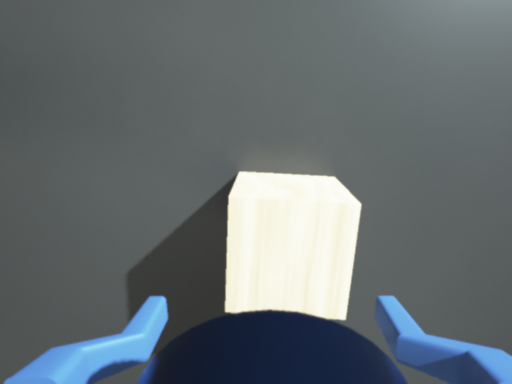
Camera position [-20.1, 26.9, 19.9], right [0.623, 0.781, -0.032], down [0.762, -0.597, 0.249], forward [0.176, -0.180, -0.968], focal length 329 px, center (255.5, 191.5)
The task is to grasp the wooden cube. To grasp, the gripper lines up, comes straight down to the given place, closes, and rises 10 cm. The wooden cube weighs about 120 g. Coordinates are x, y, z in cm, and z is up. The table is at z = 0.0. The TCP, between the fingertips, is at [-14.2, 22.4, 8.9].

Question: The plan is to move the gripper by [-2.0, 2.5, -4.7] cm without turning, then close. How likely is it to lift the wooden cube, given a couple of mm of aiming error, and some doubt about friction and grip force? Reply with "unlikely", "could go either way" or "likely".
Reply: likely

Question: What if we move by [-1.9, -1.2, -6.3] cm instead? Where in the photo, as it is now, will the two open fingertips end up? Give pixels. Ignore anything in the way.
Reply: [162, 231] and [302, 229]

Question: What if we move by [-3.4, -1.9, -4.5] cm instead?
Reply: [120, 230] and [276, 229]
